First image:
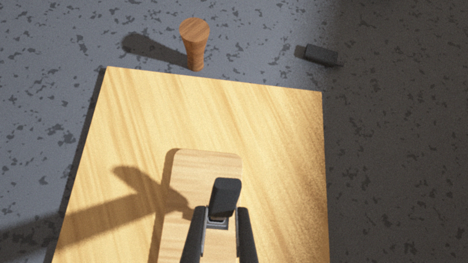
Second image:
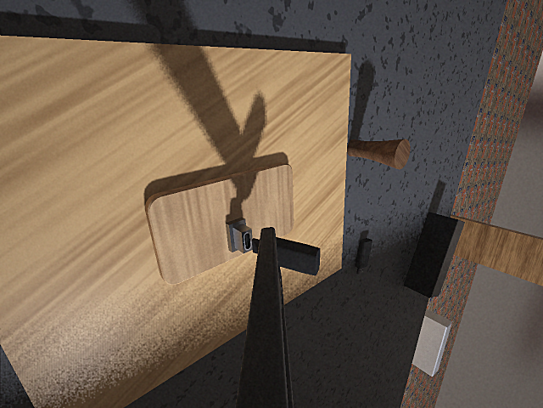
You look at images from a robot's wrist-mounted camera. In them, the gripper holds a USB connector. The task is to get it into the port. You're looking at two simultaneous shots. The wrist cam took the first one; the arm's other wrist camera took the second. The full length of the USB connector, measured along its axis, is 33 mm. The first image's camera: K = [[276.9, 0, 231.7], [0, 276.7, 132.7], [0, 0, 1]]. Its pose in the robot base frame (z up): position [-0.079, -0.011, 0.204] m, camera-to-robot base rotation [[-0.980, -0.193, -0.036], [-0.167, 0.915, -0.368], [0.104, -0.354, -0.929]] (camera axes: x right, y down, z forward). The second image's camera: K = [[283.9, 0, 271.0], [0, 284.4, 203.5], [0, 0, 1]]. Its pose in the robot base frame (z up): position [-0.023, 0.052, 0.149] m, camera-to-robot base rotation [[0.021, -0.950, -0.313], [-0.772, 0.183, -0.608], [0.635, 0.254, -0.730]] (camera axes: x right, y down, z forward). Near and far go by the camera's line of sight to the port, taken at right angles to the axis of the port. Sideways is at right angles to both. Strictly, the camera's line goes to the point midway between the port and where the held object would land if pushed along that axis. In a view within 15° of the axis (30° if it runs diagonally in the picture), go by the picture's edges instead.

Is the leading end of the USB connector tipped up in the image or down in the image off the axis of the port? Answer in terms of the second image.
Down
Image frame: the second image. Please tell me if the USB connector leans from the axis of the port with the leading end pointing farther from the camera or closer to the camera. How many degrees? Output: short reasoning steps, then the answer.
If it were straight, the USB connector would be seen about 44° from end-on
It's seen about 64° from end-on
Its rear end leans 64 - 44 = 20° farther from the camera, so its leading end points closer to the camera
=> 20° closer
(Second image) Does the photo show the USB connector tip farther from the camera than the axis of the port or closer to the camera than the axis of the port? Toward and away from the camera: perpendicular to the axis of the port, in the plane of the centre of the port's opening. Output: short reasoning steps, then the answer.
Leading end at (253, 245), port at (247, 241)
Gap along the axis ≈ 4.0 mm
Pushed straight in, it lands at (248, 242)
Its miss has a component of 1.3 px farther from the camera
Scale that way ≈ 1.48 px/mm
Offset = 1.3 / 1.48 = 0.9 mm
=> Farther
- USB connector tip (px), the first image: (218, 218)
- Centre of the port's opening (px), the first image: (216, 219)
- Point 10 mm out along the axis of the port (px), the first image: (217, 218)
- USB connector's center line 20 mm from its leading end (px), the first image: (224, 198)
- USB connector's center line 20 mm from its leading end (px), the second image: (290, 255)
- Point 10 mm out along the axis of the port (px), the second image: (259, 248)
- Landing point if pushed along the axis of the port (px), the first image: (217, 218)
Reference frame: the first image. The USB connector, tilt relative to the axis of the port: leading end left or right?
Left
